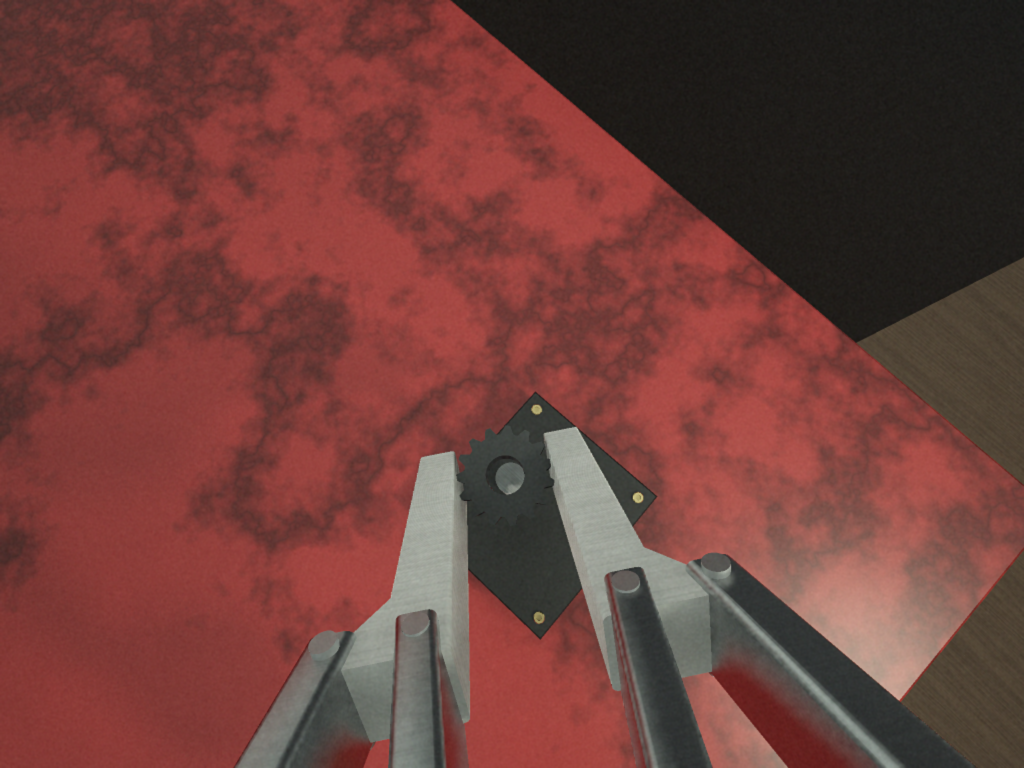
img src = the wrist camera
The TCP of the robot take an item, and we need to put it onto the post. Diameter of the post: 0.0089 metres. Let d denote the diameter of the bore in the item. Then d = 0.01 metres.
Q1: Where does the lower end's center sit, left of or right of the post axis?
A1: Left

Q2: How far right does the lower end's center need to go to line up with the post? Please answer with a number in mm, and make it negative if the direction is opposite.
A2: 1.0
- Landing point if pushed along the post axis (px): (507, 478)
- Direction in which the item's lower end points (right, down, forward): [0.02, 0.24, 0.97]
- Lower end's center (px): (506, 477)

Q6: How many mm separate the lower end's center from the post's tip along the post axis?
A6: Hard to tell from nearly end-on: about 3 to 20 mm. A side view would help.
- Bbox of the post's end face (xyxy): [495, 462, 525, 493]
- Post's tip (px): (510, 477)
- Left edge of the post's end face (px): (495, 478)
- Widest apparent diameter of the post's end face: 31 px
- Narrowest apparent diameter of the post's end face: 30 px
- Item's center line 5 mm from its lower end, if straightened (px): (505, 475)
